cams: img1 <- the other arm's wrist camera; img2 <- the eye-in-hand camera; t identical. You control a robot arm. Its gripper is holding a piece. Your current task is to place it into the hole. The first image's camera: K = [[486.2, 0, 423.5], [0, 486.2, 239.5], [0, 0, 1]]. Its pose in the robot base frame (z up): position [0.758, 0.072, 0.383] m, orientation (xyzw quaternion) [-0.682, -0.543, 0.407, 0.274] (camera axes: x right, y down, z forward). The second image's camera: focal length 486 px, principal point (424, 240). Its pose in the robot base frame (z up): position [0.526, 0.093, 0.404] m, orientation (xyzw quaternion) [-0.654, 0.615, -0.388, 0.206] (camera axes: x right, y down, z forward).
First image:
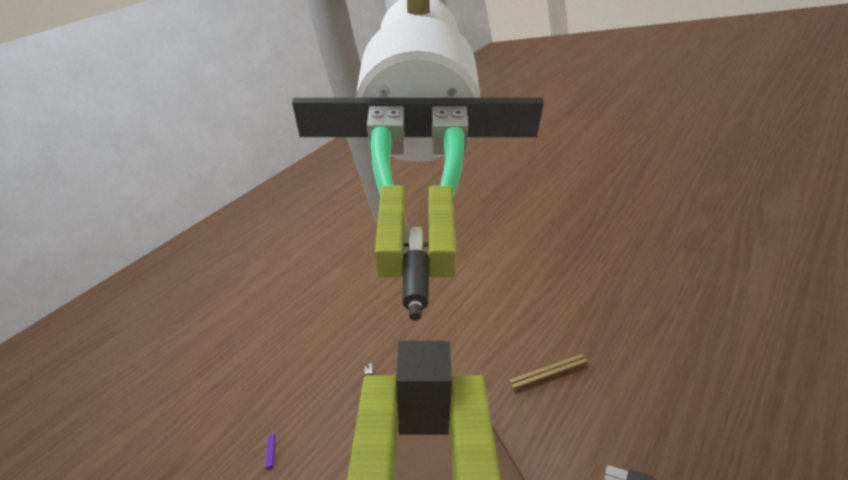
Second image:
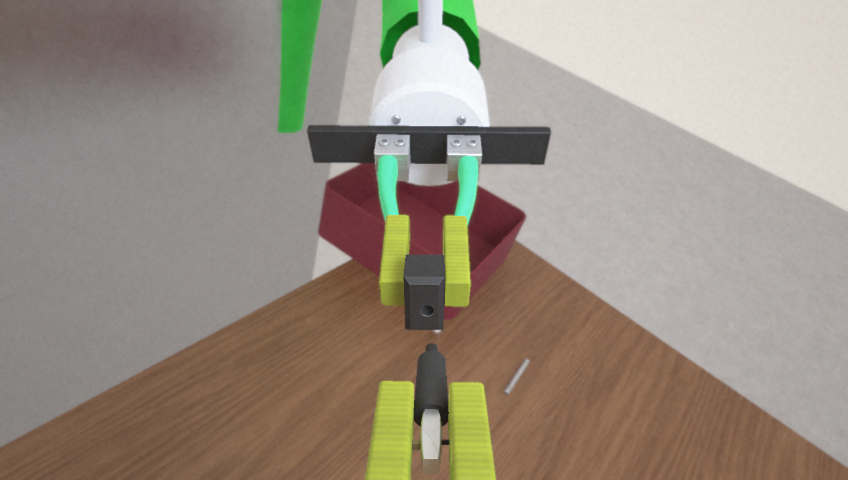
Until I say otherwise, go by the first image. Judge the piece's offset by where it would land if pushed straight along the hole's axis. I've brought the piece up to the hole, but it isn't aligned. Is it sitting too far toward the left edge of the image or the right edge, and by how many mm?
The left edge, 2.0 mm

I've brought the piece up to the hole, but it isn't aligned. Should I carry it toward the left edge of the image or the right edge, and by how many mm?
The right edge, 2.0 mm

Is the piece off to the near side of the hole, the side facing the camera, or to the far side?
near

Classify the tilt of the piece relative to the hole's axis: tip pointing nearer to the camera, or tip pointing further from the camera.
further

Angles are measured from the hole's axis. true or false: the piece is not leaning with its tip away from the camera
false

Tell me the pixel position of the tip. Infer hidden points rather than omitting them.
(415, 317)

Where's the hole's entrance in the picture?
(420, 367)

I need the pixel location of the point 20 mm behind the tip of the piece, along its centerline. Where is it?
(415, 275)

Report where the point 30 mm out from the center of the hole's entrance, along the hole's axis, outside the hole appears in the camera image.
(420, 299)

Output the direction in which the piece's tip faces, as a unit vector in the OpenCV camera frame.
[0.00, 0.66, -0.75]

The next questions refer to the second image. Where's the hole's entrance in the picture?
(427, 311)

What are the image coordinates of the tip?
(431, 347)

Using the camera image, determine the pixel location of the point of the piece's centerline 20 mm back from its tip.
(431, 393)

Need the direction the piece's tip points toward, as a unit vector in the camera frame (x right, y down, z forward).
[0.02, -0.50, 0.86]

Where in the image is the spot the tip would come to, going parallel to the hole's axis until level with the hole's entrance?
(432, 308)

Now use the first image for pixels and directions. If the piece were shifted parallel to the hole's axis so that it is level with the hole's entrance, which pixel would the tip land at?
(414, 364)

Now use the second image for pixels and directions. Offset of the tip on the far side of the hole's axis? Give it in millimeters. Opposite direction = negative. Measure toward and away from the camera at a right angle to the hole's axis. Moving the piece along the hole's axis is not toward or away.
-1.4
